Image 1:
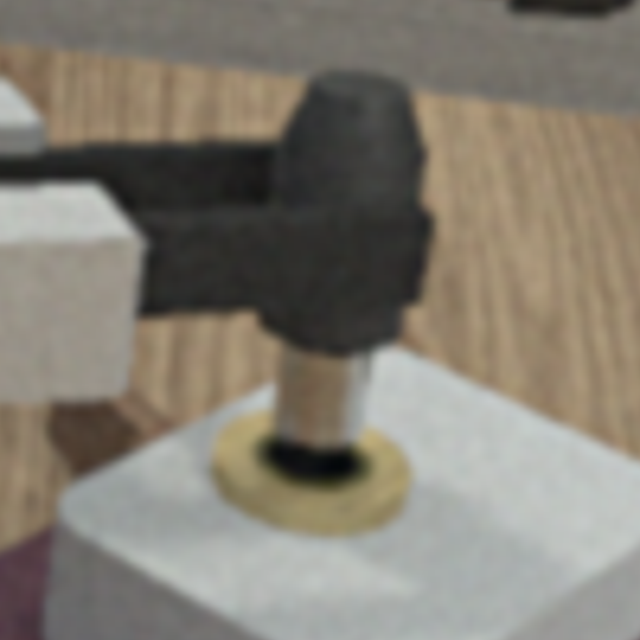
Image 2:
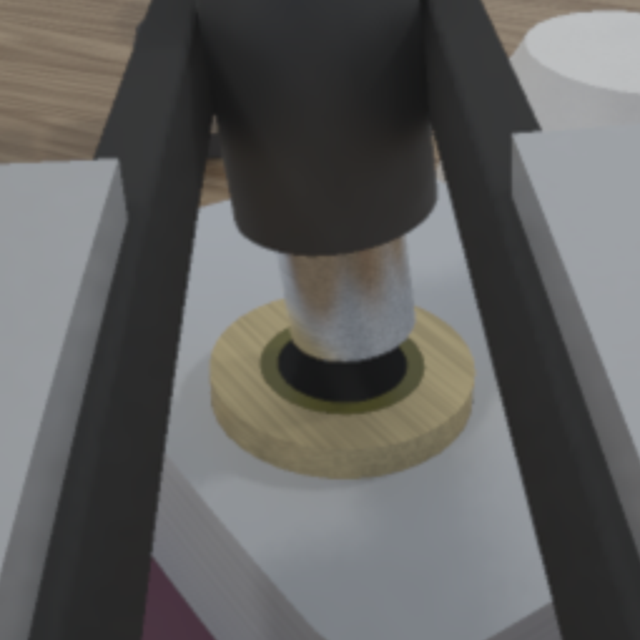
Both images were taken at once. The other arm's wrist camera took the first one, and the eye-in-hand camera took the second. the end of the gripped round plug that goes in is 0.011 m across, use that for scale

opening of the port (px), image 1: (312, 458)
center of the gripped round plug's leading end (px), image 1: (315, 439)
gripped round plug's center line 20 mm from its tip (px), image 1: (335, 277)
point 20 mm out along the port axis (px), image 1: (342, 309)
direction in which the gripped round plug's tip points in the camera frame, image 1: [-0.06, 0.87, 0.48]
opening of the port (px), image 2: (342, 363)
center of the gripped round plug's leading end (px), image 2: (354, 337)
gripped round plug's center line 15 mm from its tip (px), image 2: (333, 190)
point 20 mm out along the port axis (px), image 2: (347, 167)
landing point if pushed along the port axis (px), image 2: (353, 368)
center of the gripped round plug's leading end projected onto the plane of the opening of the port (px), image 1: (310, 463)
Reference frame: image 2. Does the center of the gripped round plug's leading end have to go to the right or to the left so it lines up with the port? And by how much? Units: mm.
1 mm left
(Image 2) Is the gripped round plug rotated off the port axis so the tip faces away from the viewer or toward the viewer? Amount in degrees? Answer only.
1° away
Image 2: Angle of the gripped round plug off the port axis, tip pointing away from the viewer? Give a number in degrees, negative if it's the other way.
1
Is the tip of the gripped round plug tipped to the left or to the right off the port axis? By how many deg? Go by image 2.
8° right
